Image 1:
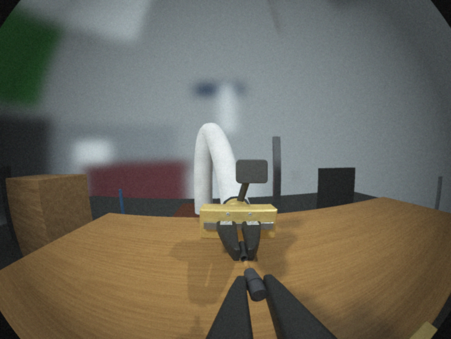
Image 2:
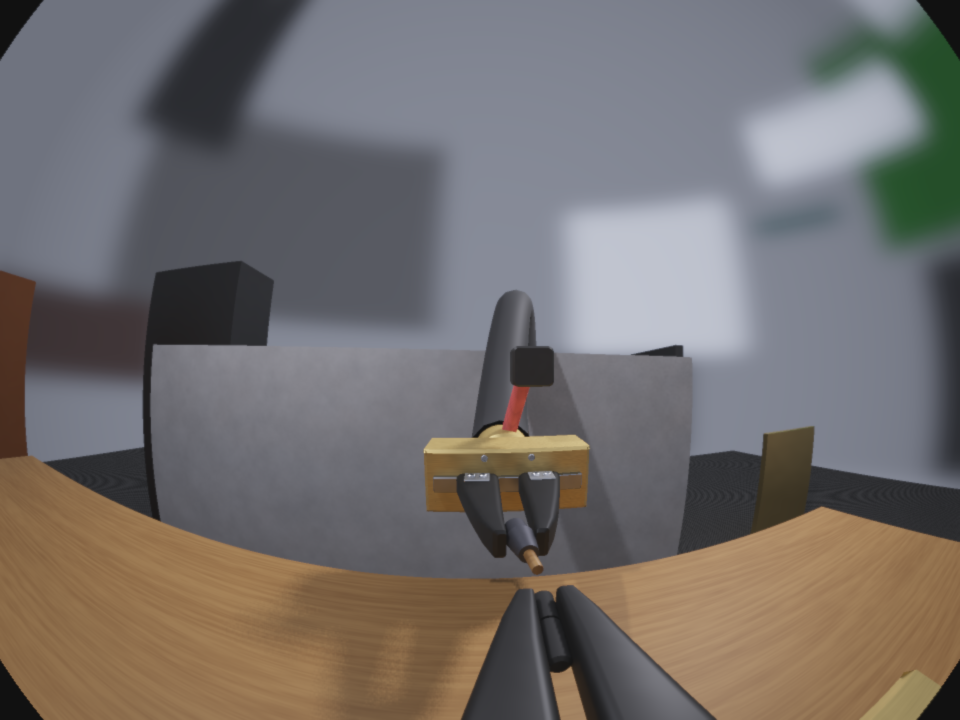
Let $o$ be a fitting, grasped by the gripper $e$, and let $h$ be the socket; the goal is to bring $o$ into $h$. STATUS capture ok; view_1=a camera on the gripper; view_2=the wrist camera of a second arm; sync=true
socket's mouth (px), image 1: (244, 258)
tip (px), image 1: (245, 263)
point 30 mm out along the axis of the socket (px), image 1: (247, 275)
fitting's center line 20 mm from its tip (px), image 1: (250, 275)
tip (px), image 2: (537, 570)
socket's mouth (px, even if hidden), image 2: (542, 598)
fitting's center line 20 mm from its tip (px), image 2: (526, 549)
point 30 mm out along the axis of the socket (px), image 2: (532, 559)
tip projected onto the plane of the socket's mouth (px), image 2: (543, 590)
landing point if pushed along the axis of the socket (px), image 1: (244, 255)

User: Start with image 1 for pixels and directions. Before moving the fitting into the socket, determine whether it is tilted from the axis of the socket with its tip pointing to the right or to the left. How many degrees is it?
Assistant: 7° left

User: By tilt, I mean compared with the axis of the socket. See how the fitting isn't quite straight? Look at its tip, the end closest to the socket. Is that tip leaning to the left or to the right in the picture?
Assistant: Left

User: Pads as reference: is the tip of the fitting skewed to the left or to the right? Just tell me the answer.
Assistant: left

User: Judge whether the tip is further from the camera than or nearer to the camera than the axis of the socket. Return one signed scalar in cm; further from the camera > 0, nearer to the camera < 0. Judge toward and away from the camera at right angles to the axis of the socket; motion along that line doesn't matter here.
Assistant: -0.38

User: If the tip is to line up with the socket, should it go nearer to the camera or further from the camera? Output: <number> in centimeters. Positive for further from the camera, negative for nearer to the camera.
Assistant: 0.38

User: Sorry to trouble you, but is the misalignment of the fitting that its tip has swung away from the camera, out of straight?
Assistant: No

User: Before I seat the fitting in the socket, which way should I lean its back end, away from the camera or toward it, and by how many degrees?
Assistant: Toward the camera, by 4 degrees.

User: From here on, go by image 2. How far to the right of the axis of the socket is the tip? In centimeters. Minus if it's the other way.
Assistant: 0.12

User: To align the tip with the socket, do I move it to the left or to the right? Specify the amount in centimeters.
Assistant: 0.12 cm left

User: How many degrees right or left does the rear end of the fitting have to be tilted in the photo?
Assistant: 8° right.

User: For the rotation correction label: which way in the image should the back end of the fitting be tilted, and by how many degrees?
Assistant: Right, 8°
